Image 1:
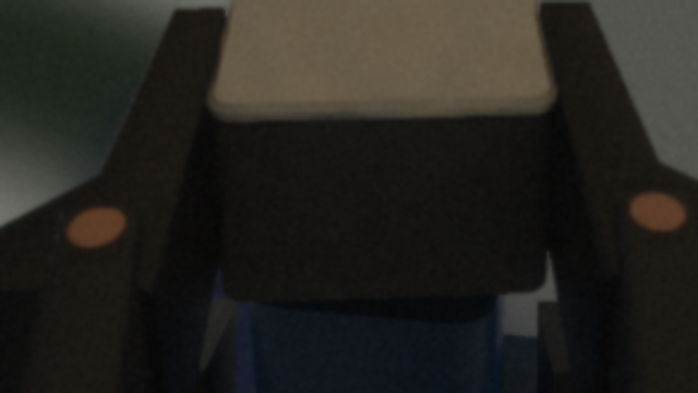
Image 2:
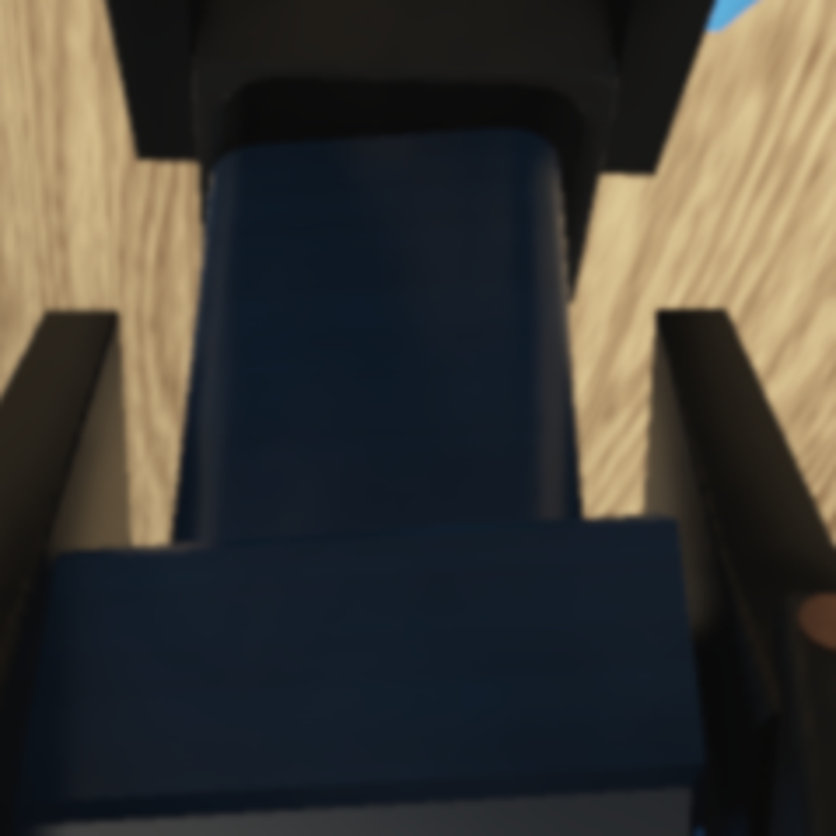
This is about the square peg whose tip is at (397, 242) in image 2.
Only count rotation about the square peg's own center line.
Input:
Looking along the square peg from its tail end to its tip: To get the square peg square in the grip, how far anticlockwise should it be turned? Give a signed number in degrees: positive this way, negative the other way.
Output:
-7
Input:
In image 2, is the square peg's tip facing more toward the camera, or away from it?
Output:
Away
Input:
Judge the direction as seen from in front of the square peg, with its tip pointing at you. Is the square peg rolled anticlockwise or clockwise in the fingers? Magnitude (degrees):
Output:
Clockwise, 7 degrees
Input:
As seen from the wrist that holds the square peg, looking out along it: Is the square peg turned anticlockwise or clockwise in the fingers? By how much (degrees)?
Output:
Anticlockwise, 7 degrees
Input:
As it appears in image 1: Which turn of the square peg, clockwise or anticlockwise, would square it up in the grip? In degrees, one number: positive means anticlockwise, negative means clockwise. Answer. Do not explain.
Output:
+7
